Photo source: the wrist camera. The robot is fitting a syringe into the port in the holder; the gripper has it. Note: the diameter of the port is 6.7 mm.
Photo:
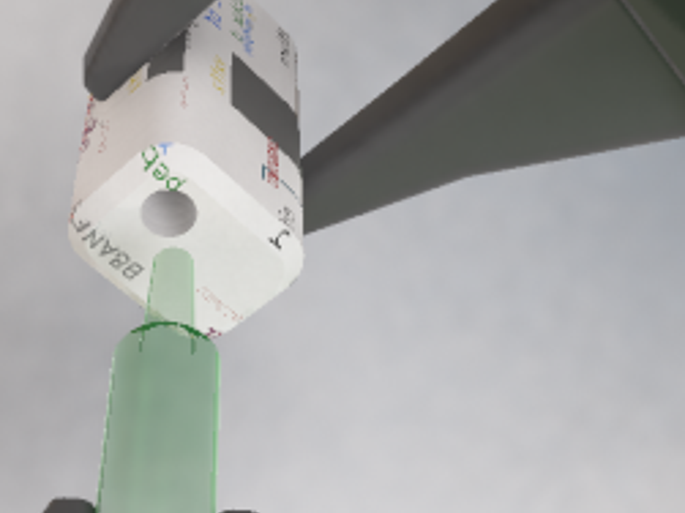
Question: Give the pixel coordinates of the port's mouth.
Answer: (168, 213)
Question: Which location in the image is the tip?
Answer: (173, 264)
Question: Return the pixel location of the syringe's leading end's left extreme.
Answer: (152, 263)
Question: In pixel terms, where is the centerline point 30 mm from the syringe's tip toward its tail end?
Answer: (160, 444)
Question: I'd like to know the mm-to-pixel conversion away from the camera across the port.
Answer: 7.2
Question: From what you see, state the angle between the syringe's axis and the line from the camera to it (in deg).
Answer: 36 deg
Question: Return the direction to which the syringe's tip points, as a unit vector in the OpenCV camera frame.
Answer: [0.09, -0.71, 0.70]
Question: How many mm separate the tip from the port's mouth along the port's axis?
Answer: 8.7 mm
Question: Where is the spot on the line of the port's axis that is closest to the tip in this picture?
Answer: (165, 257)
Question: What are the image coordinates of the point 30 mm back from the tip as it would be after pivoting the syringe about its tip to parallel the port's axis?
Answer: (160, 444)
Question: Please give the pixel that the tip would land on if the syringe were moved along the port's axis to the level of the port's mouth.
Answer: (176, 220)
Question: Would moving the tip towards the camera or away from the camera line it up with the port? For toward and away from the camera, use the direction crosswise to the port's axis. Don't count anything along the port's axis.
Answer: towards
